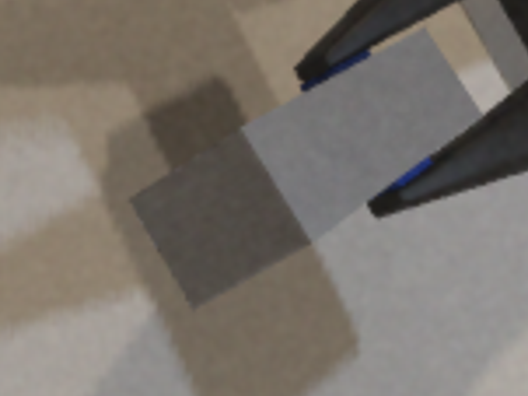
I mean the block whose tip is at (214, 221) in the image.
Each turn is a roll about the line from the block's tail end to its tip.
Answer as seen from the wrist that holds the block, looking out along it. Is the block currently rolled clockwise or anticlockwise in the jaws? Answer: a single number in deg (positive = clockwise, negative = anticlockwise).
5
